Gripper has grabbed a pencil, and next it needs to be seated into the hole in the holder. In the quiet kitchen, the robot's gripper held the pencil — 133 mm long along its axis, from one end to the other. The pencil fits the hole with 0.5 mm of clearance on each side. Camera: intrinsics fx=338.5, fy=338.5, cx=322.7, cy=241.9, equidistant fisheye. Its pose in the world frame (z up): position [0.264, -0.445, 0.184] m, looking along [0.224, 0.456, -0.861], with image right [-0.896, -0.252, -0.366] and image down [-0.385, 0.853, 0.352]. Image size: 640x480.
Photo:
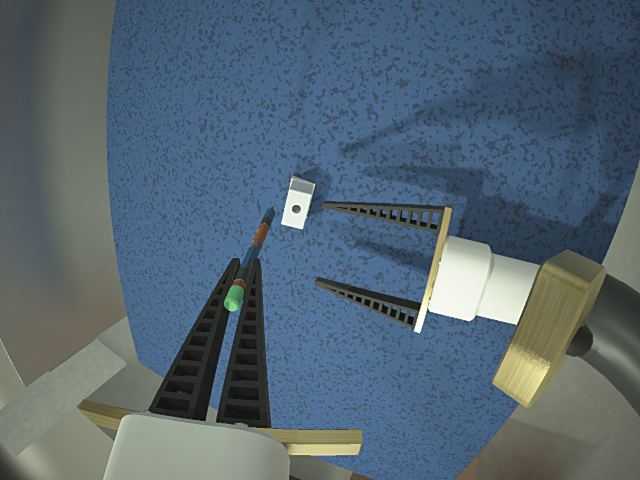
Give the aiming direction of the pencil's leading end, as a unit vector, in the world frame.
[0.35, 0.02, -0.94]
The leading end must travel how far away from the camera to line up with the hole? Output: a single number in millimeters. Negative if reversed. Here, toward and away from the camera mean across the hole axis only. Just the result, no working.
12.6
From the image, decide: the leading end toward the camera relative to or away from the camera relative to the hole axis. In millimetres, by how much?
12.6 mm toward
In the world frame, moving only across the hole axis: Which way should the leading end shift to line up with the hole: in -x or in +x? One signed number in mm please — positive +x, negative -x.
-17.3
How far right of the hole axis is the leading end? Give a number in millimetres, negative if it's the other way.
-19.7
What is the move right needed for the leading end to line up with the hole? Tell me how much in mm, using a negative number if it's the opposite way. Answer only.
19.7
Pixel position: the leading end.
(273, 206)
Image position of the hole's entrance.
(296, 209)
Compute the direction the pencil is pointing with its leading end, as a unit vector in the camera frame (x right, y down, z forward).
[0.02, -0.45, 0.89]
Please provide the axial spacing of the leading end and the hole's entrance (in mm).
40.1
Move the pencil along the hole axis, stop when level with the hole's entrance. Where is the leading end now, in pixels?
(280, 190)
